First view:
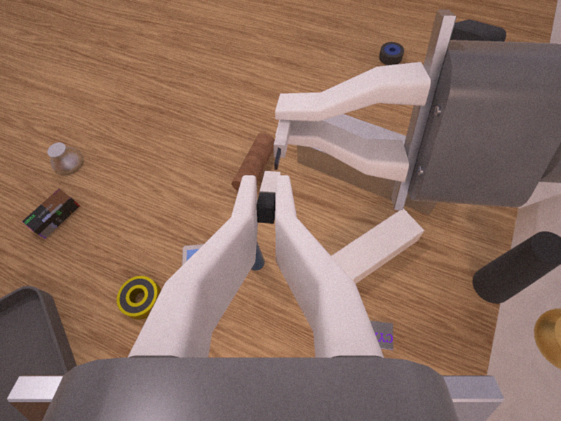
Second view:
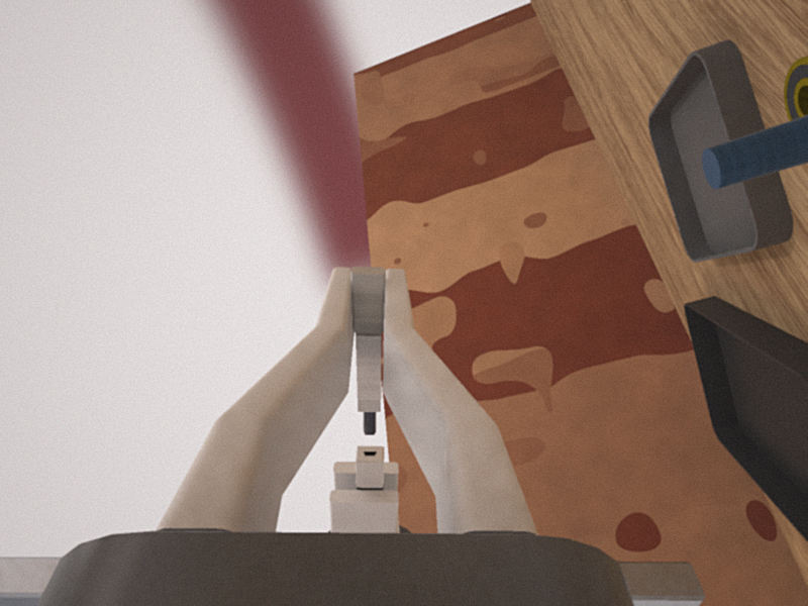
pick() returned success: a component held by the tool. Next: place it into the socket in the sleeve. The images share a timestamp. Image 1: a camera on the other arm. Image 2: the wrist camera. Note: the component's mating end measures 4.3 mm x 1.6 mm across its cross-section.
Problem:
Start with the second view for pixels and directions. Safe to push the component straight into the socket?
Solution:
Yes. It's lined up and straight, so guide it straight in.
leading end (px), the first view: (275, 166)
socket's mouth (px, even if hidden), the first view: (272, 180)
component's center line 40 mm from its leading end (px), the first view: (285, 126)
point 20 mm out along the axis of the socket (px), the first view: (278, 156)
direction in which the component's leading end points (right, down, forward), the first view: [-0.11, 0.64, -0.76]
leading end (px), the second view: (369, 433)
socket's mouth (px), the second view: (370, 453)
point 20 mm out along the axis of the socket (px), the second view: (369, 414)
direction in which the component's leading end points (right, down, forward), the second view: [-0.03, 0.79, 0.62]
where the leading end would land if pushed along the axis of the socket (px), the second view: (370, 453)
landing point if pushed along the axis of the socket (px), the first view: (272, 180)
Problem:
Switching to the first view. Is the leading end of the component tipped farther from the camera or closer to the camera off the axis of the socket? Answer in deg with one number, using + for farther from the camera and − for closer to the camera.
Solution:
0
